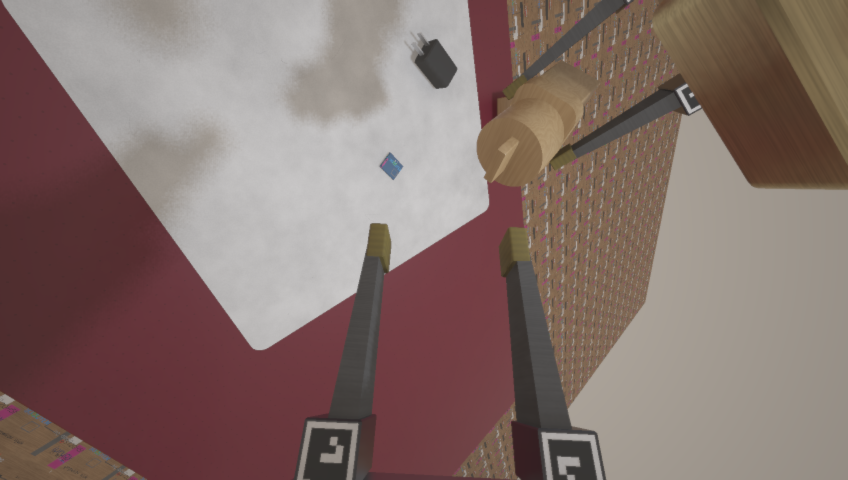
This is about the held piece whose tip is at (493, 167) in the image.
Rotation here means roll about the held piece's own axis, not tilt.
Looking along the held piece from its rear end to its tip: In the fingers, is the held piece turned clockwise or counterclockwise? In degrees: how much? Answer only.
26 degrees clockwise
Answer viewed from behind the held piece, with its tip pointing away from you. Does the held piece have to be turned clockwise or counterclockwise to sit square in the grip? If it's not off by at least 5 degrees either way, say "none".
Counterclockwise
